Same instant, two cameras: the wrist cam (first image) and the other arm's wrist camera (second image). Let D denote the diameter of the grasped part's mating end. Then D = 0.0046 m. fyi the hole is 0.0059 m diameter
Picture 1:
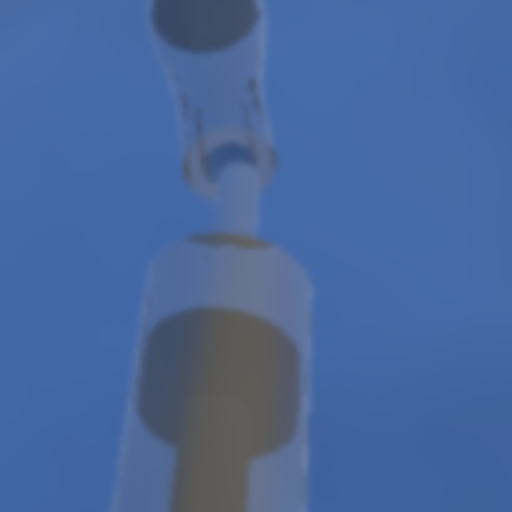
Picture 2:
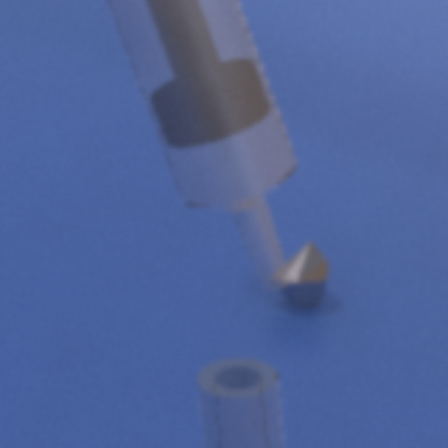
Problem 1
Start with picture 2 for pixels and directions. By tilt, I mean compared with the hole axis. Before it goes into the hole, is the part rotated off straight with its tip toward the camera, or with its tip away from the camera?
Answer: It's rotated with its tip toward the camera.
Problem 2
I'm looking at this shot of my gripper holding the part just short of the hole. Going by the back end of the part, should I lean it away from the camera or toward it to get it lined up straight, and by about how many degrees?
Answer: Toward the camera, 3°
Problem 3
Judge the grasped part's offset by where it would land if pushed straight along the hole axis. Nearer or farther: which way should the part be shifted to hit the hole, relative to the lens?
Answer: Nearer
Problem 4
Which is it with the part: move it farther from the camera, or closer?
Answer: Move it closer to the camera, 2.7 mm.
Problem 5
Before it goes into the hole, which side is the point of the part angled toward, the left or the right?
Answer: It's angled toward the right.
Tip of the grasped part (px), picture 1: [239, 174]
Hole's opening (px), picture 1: [229, 165]
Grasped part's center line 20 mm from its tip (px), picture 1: [223, 340]
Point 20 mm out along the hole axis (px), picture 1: [248, 283]
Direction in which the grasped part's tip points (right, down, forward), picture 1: [0.17, -0.65, 0.74]
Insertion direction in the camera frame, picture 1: [0.03, -0.47, 0.88]
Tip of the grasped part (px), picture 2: [276, 284]
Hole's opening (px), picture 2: [237, 377]
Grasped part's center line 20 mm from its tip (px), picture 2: [222, 137]
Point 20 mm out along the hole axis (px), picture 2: [224, 228]
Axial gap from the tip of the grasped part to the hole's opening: 11.1 mm
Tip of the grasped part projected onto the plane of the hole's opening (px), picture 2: [283, 365]
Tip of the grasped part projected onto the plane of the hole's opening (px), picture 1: [229, 115]
